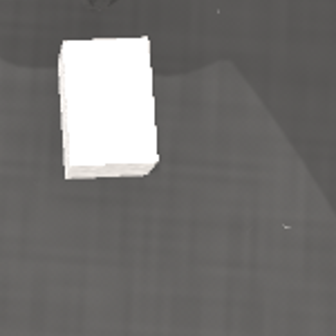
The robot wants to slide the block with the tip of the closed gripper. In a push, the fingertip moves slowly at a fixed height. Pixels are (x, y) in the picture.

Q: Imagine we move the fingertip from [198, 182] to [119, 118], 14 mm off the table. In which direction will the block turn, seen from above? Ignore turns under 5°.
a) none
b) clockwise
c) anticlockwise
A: b
